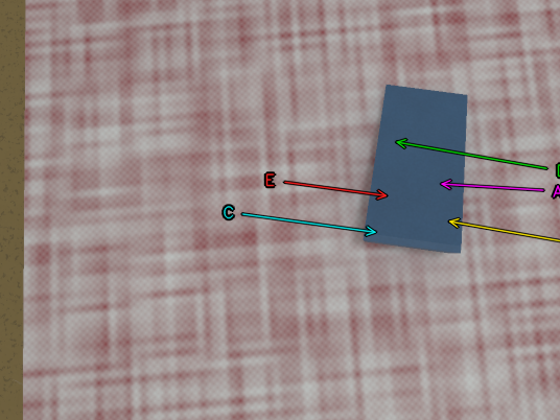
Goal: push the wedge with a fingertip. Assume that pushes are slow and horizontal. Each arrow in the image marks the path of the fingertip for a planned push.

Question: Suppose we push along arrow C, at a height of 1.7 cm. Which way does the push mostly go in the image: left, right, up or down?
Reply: right

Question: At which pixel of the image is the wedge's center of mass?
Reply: (415, 185)

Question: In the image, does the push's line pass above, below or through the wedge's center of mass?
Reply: Below it

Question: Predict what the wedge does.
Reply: It slides, and turns counterclockwise by about 40° (seen from above).
